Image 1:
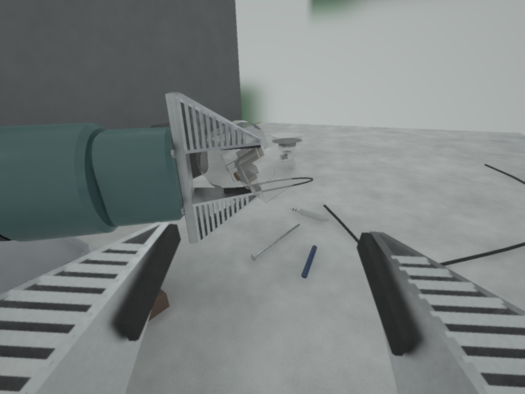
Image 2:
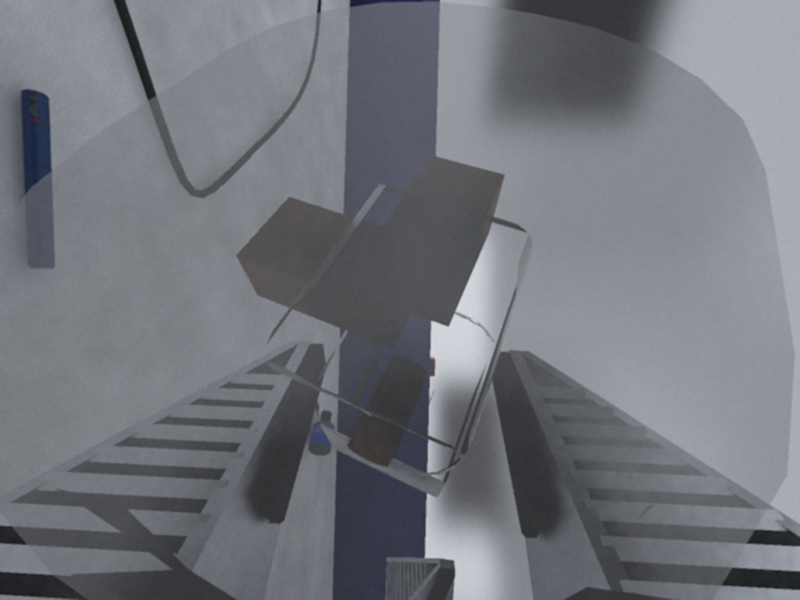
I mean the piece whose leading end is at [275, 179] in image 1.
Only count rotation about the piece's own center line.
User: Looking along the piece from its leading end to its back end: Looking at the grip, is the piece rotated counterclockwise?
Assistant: Yes
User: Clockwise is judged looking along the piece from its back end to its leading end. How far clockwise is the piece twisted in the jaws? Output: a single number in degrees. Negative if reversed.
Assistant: 21
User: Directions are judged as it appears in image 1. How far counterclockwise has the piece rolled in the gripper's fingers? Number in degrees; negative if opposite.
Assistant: 21
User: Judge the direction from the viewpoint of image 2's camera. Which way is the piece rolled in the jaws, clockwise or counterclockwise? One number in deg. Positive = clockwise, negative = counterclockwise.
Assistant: 21
